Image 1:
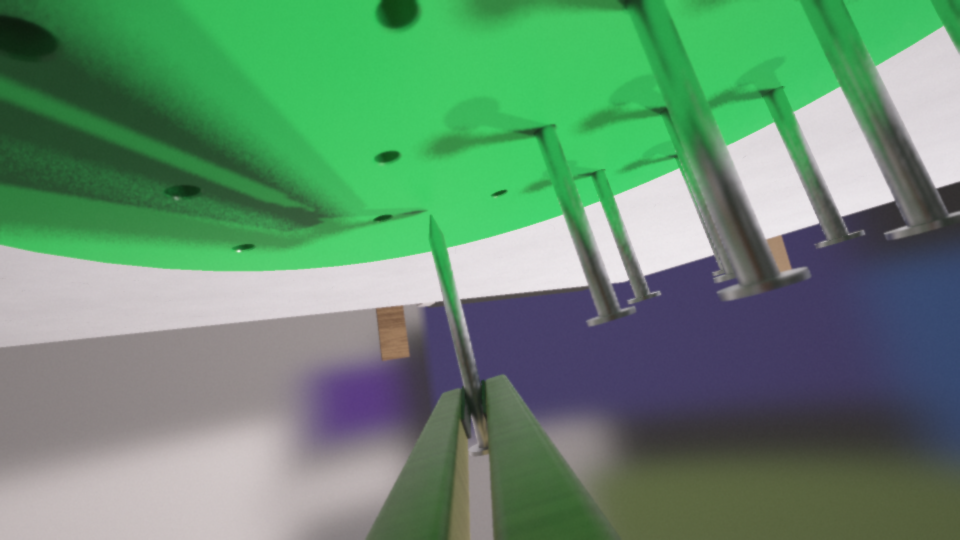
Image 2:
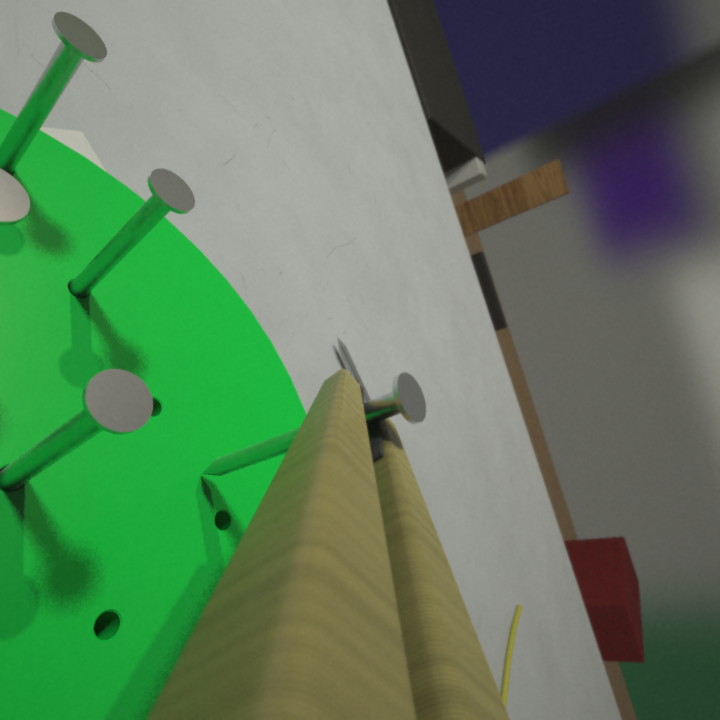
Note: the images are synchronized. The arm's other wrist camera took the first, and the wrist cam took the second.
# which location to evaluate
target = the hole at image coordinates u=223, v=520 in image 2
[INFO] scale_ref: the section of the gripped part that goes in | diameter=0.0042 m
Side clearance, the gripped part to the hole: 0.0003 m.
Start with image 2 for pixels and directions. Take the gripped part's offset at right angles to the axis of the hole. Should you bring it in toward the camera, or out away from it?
Out away from it
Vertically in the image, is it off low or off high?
High
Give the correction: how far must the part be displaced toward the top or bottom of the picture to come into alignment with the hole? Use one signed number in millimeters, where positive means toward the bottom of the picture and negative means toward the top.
+12.4 mm
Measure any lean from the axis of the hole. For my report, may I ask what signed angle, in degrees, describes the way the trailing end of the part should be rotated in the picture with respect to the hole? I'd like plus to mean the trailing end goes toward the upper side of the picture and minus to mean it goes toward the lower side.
+3°
